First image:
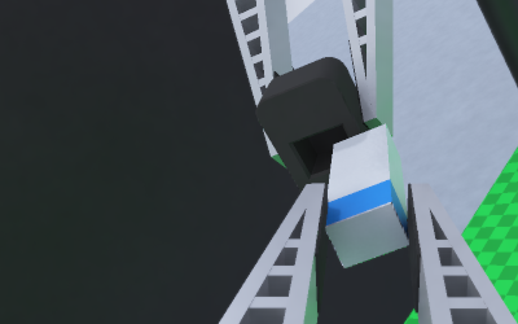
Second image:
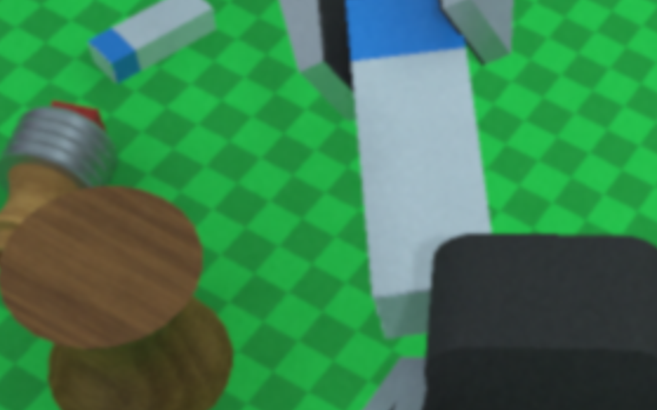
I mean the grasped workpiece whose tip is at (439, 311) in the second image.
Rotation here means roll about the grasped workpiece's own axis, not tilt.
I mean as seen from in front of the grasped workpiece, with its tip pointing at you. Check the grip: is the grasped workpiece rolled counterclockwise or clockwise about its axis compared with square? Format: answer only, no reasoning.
Clockwise
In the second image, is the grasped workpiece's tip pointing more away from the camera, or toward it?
Toward
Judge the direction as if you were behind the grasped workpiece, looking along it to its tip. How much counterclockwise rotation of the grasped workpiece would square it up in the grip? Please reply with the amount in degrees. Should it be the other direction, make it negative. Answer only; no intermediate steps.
-23
